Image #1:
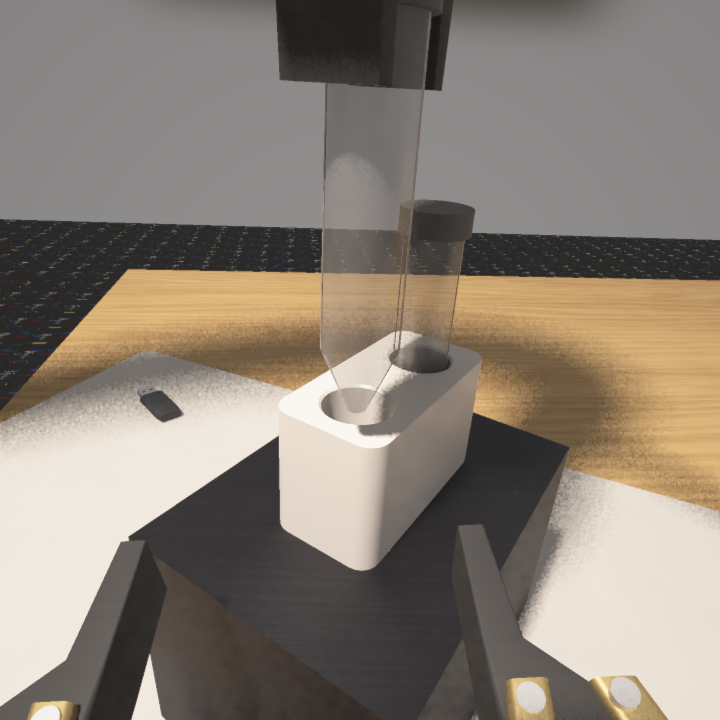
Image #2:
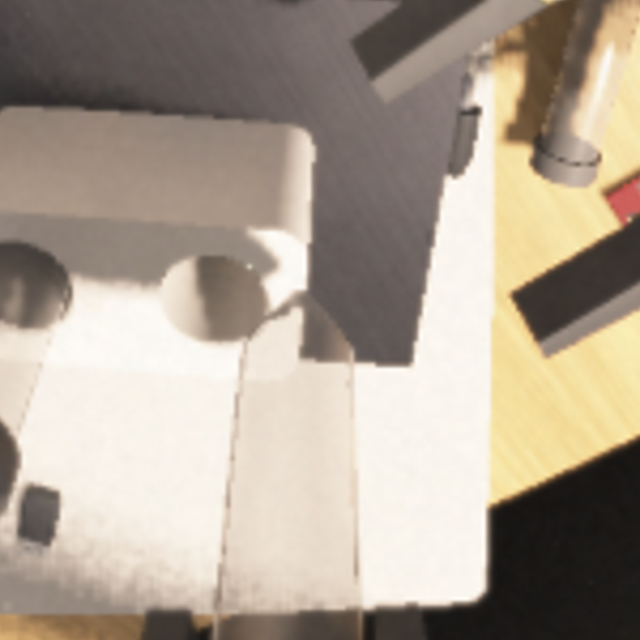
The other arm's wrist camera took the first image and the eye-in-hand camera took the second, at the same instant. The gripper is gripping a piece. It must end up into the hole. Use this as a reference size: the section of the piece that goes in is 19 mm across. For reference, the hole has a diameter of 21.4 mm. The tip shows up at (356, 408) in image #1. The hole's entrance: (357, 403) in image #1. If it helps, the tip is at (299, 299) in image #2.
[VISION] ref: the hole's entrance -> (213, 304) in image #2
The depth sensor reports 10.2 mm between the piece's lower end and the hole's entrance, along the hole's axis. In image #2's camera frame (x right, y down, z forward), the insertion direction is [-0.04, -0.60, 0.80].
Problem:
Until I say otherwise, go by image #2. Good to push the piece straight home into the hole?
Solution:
Not yet. Move the piece 1.59 cm left and 1.10 cm farther from the camera. Then slide it straight in.
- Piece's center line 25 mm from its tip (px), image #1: (361, 316)
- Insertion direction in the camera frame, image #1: [-0.05, 0.89, 0.45]
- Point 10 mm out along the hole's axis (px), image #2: (207, 336)
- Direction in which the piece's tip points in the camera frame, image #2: [-0.04, -0.60, 0.80]
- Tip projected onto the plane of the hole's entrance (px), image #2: (301, 267)
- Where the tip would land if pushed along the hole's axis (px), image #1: (354, 441)
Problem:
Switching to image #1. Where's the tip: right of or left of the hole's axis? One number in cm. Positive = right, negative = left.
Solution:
-0.02
